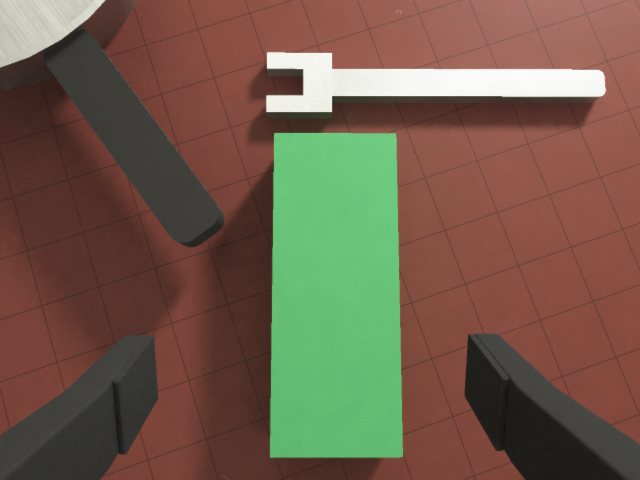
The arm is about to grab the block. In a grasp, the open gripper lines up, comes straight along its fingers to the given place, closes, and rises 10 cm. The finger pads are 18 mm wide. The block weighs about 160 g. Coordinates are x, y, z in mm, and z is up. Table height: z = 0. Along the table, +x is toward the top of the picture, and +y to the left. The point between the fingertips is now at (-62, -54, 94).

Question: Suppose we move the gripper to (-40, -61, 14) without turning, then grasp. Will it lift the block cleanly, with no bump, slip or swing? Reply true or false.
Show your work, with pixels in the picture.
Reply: Open fingertips: (231, 295) and (423, 294)
Their height above the table: 14 mm
Way in: clear.
The fingers overlap it by 18 mm from their tips.
Width at the pads: 49 mm
Once gripped, the pads press on it head-on.
Weight: about 160 g
Center of mass: (334, 289)
The pads can hold that.
Answer: true

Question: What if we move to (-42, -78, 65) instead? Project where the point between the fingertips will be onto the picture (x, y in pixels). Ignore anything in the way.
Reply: (385, 295)

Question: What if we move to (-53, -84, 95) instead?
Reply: (422, 331)
